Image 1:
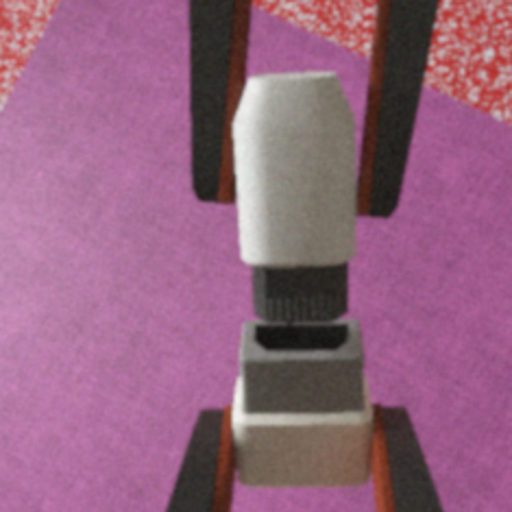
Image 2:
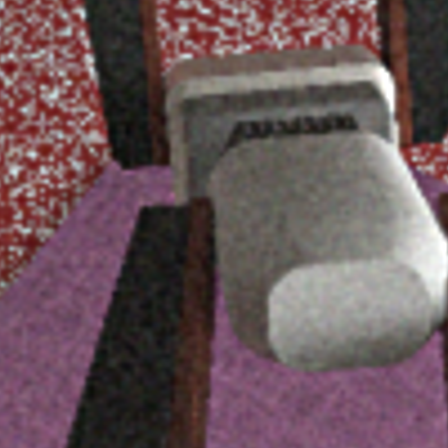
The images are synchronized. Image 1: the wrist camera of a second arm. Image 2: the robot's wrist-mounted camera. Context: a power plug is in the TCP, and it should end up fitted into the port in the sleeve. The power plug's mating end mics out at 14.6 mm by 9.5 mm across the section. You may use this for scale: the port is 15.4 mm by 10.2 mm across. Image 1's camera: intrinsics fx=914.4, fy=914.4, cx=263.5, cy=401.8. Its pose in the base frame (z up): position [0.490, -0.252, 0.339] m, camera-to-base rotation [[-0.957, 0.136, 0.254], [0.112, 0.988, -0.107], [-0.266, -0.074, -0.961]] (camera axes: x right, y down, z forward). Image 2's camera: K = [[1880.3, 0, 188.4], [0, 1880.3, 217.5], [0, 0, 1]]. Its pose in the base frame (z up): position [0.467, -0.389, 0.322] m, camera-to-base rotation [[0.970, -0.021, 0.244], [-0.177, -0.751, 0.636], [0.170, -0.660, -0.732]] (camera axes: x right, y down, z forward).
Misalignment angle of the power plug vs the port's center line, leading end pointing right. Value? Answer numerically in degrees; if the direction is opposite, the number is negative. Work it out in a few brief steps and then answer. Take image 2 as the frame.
Leading end at [296, 167]
30 mm back along its center line: [340, 292]
If it were straight, that would be at [330, 257]
The difference has a component of 10.8 px right
At about 13.33 px/mm, that's 10.8 / 13.33 = 0.8 mm
Its back end leans asin(0.8 / 30) = 2° that way, so its leading end points left
Answer: -2
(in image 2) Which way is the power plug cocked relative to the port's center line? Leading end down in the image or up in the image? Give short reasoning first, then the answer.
Leading end at [296, 167]
30 mm back along its center line: [340, 292]
If it were straight, that would be at [330, 257]
The difference has a component of 35.4 px down in the image
At about 12.84 px/mm, that's 35.4 / 12.84 = 2.8 mm
Its back end leans asin(2.8 / 30) = 5° that way, so its leading end points up in the image
Answer: Up
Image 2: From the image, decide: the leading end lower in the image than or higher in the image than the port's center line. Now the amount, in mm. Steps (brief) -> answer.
Leading end at [296, 167], port at [293, 183]
Gap along the axis ≈ 5.5 mm
Pushed straight in, it lands at [291, 153]
Its miss has a component of 29.5 px up in the image
Scale that way ≈ 10.47 px/mm
Offset = 29.5 / 10.47 = 2.8 mm
Answer: Higher, 2.8 mm
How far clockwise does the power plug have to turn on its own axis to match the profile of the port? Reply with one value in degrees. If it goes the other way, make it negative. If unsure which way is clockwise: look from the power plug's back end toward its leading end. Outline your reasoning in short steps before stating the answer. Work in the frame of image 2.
Across its leading end, its midline runs from [215, 173] to [376, 161]
Matched to the port, that would run from [215, 174] to [376, 159]
So it's rolled about 1° clockwise
Answer: -1
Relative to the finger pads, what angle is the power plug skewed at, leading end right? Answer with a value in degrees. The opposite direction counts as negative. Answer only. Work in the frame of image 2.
-7
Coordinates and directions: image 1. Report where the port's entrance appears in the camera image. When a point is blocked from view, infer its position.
[301, 337]
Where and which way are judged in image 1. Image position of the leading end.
[301, 313]
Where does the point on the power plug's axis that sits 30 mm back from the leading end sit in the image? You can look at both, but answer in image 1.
[294, 110]
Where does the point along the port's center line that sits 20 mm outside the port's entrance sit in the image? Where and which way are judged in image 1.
[299, 216]
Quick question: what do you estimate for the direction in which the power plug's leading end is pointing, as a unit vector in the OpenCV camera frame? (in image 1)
[0.05, 0.91, 0.41]
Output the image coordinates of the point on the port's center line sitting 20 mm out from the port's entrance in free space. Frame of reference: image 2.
[314, 239]
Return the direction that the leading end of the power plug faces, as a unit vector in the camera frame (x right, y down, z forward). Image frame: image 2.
[-0.06, -0.34, 0.94]
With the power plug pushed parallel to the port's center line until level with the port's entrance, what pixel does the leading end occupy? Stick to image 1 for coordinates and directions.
[301, 345]
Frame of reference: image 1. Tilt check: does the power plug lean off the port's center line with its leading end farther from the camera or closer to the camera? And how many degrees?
Closer, 5 degrees
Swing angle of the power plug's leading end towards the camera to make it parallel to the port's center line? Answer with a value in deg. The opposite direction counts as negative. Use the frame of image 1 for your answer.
-5
